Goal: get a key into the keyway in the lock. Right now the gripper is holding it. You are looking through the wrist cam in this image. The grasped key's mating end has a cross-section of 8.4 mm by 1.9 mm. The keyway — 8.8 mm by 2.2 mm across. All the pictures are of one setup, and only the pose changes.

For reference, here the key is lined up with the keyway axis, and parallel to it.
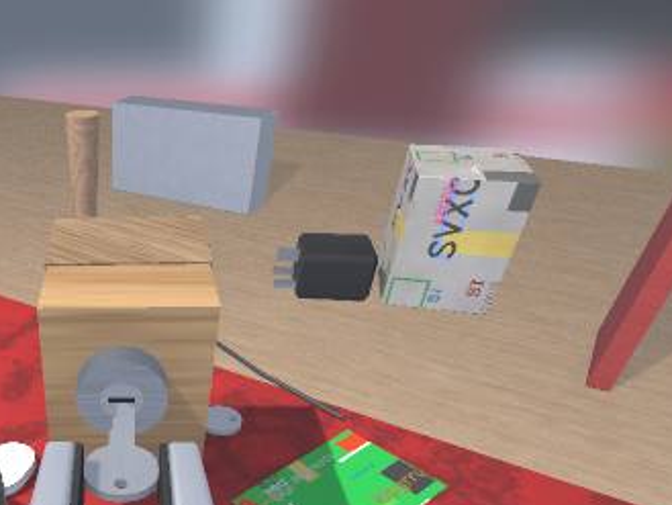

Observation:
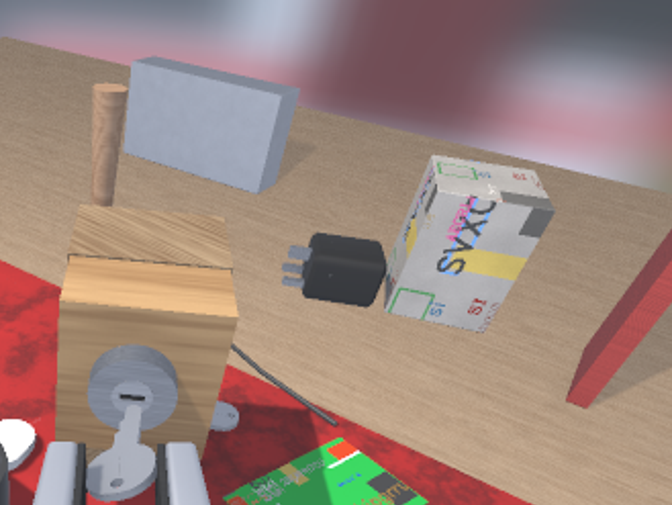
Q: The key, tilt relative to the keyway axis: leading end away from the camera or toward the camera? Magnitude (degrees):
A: Away, 5°
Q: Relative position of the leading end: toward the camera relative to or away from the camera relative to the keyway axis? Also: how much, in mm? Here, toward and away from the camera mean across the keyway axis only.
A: Toward, 2.0 mm
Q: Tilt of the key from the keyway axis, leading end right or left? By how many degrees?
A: Right, 4°

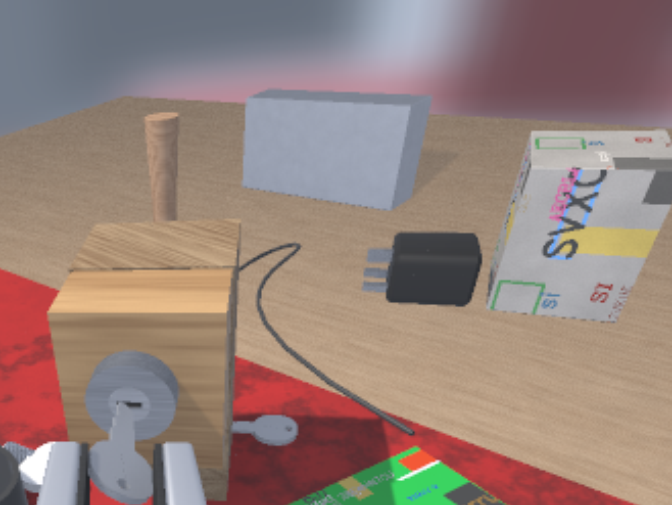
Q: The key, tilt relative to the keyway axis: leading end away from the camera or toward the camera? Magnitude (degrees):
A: Away, 3°
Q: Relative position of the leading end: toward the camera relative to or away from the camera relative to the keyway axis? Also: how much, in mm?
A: Toward, 1.5 mm
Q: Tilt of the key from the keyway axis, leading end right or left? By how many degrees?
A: Left, 10°

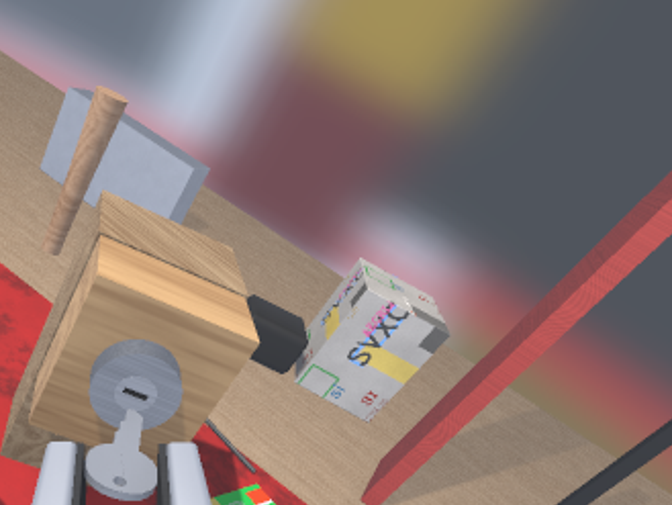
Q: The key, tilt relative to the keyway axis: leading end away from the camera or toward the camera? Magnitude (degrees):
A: Away, 5°
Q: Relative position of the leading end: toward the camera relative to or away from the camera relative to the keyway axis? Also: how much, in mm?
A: Away, 5.0 mm
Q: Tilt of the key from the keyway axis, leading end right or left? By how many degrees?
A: Right, 5°

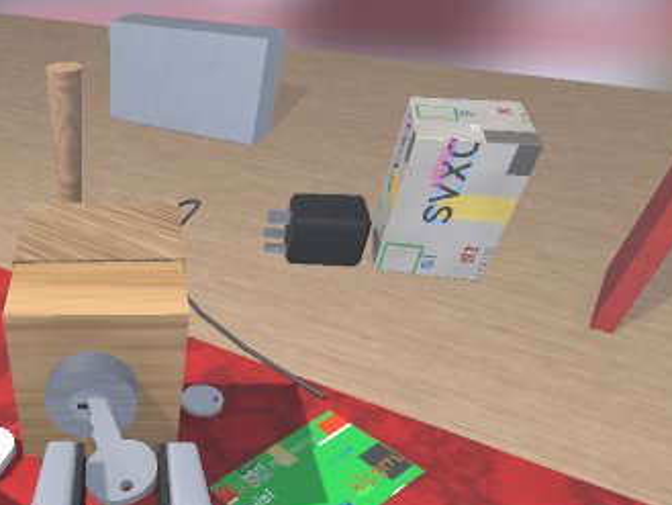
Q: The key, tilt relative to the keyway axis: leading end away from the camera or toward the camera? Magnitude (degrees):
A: Away, 1°
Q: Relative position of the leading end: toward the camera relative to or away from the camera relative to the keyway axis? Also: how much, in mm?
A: Toward, 3.2 mm
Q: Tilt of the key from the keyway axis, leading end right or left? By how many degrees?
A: Left, 17°

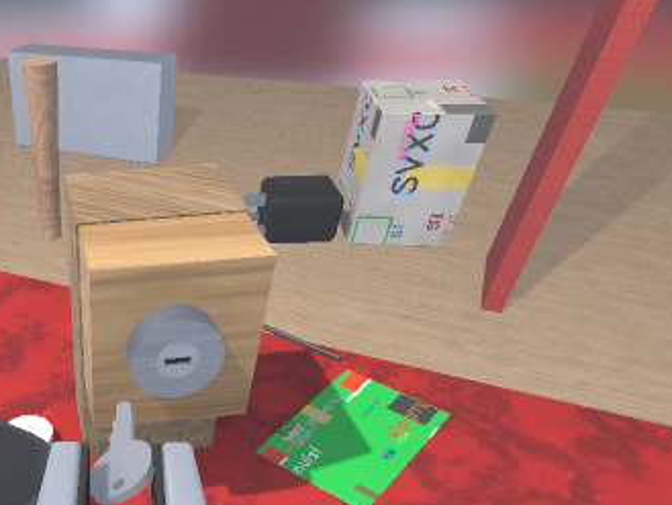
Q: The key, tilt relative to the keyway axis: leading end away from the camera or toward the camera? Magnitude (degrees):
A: Away, 6°
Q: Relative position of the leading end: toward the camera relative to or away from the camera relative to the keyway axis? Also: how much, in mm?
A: Away, 6.7 mm
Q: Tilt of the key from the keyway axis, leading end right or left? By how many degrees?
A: Right, 8°

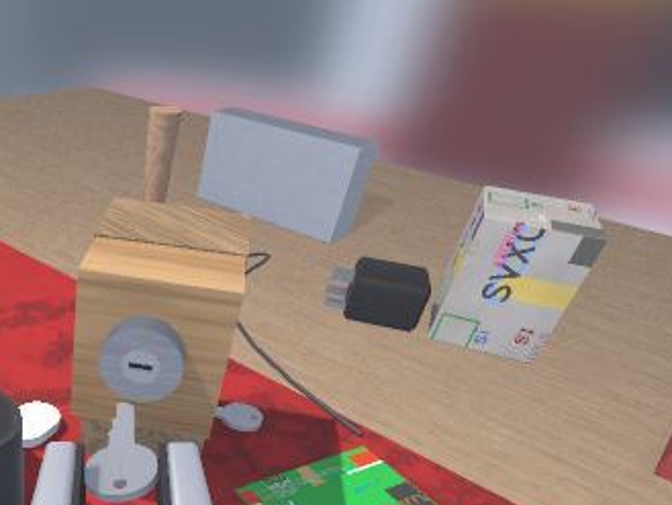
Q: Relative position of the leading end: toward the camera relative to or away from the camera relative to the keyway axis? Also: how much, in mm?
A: Toward, 0.3 mm
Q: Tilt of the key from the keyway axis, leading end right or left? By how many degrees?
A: Left, 9°

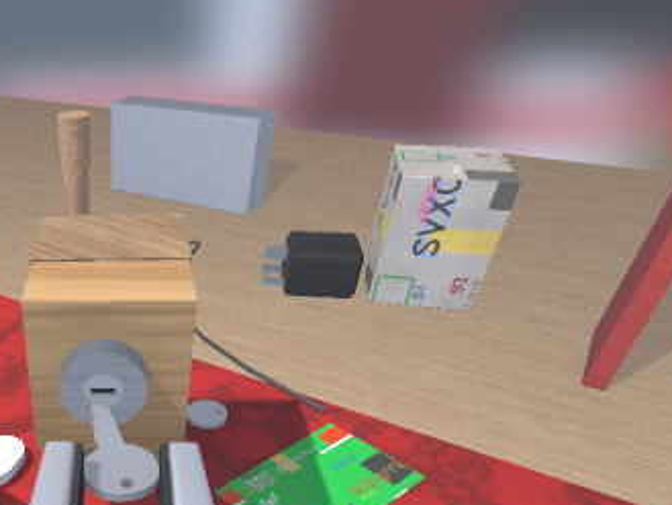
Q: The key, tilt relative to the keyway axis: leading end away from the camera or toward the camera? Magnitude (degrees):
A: Away, 1°
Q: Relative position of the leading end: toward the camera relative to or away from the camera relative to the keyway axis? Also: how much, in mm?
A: Toward, 1.5 mm
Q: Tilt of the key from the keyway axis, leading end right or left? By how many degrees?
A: Left, 16°
